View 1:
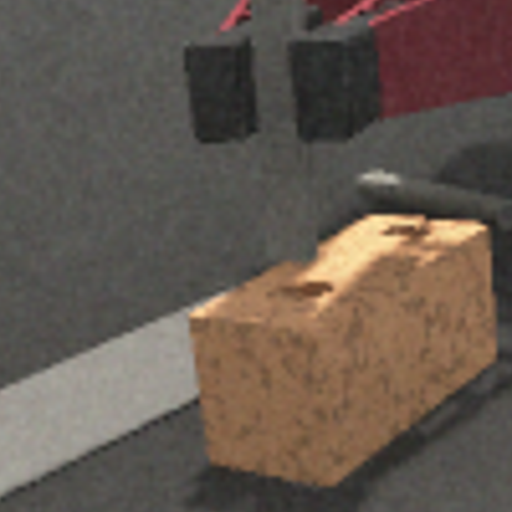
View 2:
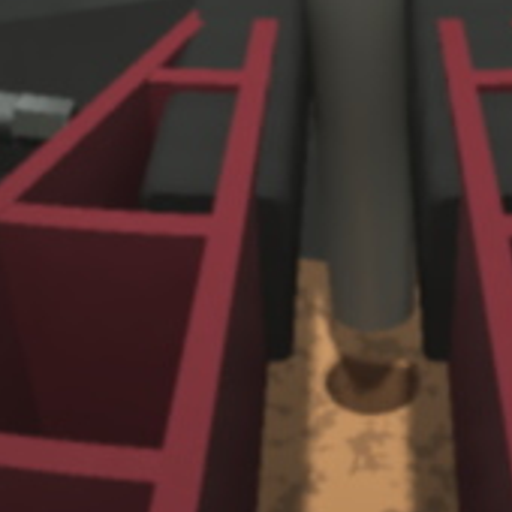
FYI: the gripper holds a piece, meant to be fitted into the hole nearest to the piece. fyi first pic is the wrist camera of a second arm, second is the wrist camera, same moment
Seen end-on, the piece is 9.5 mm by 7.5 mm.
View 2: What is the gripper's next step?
Tilt the piece's top 3 deg right, pivoting on its tip. Roll it 12 deg clockwise, as seen from its top. Shift the piece 4.7 mm towards the camera. Then push it straight in.
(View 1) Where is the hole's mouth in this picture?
(308, 288)
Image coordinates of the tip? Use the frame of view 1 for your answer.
(293, 257)
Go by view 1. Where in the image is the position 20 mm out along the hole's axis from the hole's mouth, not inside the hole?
(297, 186)
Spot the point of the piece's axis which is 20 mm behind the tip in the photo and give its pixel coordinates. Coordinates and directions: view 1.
(286, 152)
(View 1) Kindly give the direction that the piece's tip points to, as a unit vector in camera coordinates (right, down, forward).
[0.03, 0.86, 0.51]
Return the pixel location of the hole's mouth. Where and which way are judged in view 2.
(372, 379)
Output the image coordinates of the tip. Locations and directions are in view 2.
(373, 303)
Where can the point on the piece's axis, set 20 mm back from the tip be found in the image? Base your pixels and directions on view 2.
(364, 162)
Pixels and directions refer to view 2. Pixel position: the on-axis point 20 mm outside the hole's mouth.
(373, 249)
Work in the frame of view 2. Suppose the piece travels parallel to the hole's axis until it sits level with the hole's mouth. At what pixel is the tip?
(373, 350)
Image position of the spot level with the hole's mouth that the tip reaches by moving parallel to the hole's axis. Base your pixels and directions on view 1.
(297, 296)
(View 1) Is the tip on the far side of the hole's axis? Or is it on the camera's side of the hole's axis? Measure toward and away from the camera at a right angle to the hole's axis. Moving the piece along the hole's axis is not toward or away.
camera's side
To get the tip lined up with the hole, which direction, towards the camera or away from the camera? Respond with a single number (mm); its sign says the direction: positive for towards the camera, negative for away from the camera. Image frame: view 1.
-4.2
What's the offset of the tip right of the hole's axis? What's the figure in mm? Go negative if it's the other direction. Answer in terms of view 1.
-2.1
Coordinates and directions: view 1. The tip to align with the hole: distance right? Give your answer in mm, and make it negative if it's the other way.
+2.1
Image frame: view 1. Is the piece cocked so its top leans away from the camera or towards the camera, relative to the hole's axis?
towards
